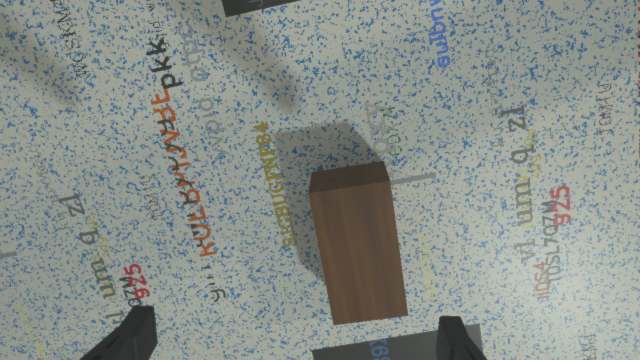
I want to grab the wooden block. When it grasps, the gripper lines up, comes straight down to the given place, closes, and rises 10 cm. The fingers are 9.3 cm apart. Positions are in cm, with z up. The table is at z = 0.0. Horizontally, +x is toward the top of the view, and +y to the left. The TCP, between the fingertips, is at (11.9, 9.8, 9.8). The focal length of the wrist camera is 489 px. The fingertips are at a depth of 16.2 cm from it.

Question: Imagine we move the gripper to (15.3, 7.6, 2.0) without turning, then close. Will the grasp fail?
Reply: Yes.
